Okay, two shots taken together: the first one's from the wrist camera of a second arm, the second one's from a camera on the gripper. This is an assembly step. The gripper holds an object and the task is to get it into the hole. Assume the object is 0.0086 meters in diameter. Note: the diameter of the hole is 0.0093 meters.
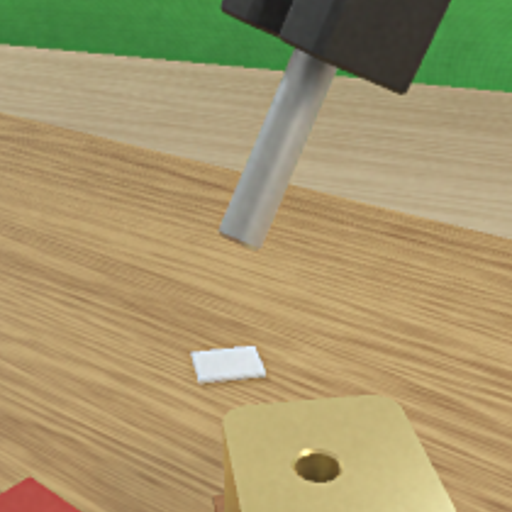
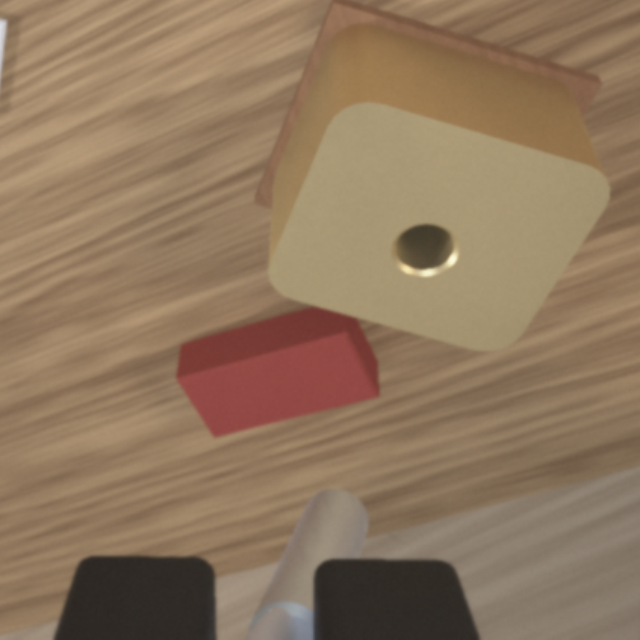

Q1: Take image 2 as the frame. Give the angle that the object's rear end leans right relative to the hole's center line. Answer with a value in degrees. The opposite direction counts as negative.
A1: -6
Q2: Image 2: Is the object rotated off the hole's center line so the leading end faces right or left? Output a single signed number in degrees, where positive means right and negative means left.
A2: 6
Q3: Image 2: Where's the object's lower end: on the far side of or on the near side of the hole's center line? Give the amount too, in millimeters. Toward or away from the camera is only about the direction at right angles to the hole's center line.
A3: 9.2 mm to the far side
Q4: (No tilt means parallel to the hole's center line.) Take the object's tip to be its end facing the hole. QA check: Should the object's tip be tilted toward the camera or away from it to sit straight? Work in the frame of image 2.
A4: The tip should be tilted 32° toward the camera.
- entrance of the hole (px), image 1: (317, 465)
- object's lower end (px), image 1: (237, 243)
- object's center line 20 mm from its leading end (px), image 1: (280, 142)
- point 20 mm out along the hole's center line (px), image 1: (322, 382)
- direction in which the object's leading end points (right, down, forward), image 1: [-0.39, 0.92, 0.09]
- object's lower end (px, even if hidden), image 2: (336, 517)
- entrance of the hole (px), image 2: (425, 250)
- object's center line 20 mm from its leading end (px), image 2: (313, 578)
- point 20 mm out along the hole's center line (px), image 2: (436, 333)
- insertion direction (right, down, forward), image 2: [0.10, -0.60, 0.80]
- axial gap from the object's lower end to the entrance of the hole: 45.3 mm
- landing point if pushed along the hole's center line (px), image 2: (332, 299)
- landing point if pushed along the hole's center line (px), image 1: (238, 440)
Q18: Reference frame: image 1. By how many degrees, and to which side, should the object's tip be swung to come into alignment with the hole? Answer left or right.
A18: 22 degrees, right
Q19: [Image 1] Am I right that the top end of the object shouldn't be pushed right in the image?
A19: Yes
